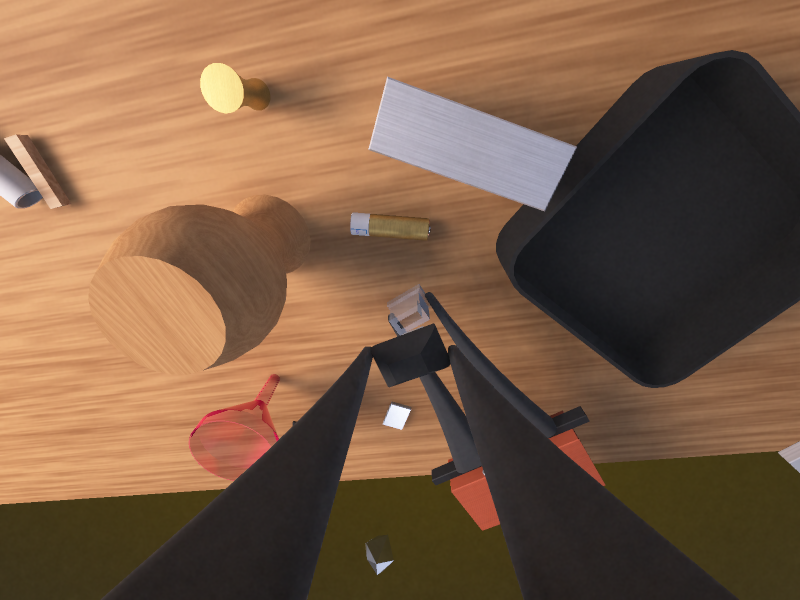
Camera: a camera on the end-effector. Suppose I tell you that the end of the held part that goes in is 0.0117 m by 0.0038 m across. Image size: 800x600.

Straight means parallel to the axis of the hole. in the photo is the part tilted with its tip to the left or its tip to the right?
right

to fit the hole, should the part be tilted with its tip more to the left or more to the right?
left

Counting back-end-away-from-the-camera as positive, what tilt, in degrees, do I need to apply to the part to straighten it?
7 degrees

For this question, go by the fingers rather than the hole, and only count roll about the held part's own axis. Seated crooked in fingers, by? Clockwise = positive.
-23°

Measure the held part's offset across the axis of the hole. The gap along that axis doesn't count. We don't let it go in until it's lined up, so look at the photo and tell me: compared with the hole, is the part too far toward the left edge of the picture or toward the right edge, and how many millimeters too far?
Toward the right edge, 2.5 mm

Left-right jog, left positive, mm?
2.5 mm

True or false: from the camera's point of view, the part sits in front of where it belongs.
False

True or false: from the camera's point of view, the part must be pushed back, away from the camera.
False

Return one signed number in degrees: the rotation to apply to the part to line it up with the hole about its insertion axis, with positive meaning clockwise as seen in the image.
-8

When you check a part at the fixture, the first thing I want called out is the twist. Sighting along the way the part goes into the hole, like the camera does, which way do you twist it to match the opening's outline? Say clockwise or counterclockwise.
counterclockwise

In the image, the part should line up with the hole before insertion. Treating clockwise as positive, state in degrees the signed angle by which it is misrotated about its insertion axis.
+8°
